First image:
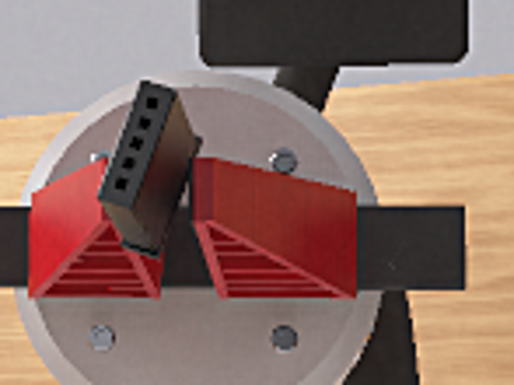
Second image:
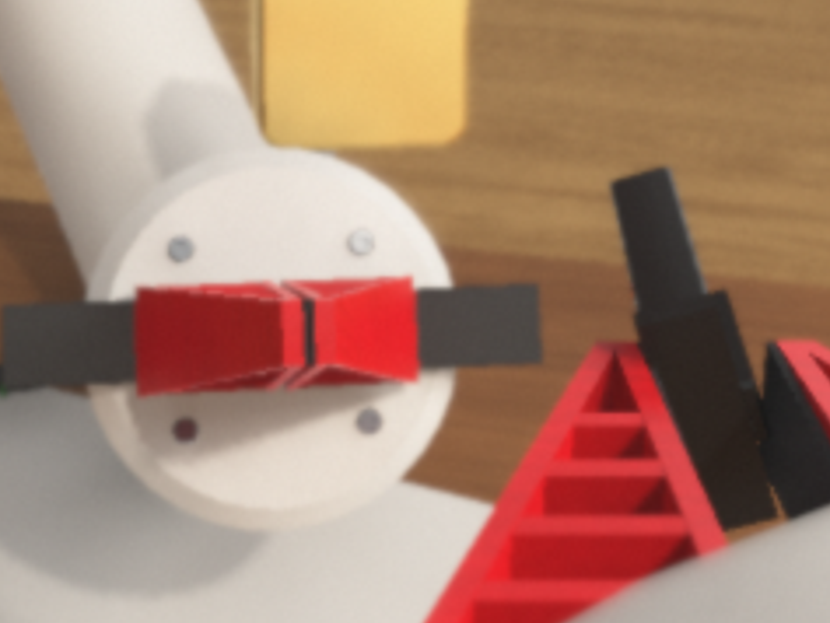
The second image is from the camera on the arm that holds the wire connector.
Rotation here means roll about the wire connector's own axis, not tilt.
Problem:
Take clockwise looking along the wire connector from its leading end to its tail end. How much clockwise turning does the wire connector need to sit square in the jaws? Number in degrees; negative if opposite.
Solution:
-18.9
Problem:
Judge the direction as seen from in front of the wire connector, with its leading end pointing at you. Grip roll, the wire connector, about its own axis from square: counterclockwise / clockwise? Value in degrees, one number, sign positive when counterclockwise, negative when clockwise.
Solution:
-18.9
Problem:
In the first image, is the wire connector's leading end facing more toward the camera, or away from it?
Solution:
Toward
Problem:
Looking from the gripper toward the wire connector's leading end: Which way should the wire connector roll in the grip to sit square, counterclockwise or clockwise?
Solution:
Clockwise
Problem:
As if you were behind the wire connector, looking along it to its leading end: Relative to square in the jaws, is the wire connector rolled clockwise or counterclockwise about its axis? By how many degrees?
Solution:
18.9° counterclockwise
